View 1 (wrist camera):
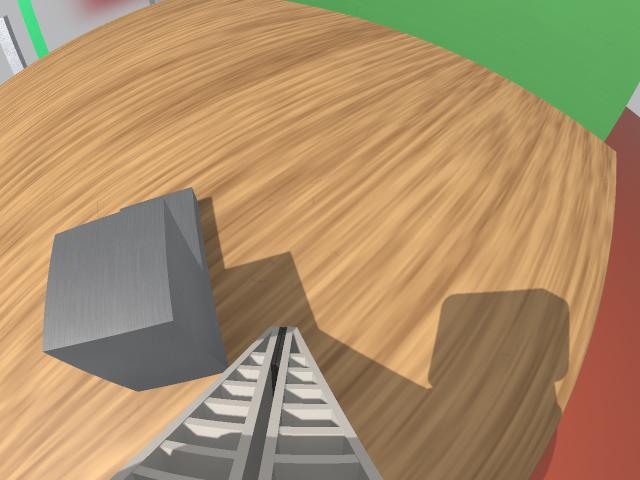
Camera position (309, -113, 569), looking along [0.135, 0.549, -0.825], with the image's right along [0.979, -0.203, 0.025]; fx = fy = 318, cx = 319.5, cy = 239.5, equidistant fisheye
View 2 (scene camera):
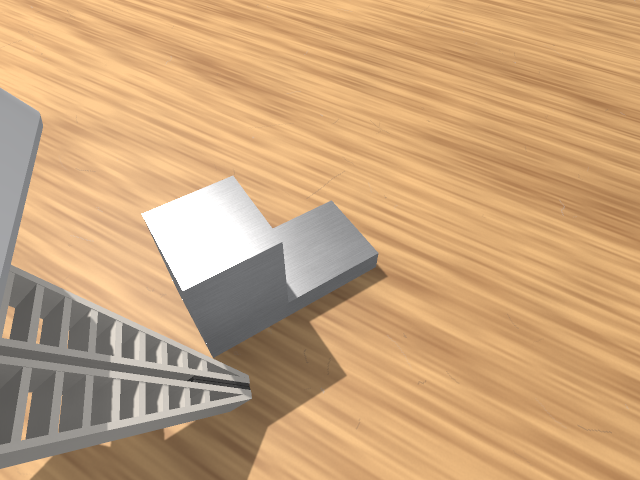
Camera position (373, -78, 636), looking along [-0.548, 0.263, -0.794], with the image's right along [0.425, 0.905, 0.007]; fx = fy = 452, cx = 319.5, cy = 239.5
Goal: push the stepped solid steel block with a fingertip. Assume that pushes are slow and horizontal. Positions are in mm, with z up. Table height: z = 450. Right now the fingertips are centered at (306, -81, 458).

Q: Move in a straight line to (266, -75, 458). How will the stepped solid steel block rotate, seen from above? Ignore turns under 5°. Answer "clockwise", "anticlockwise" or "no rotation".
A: clockwise
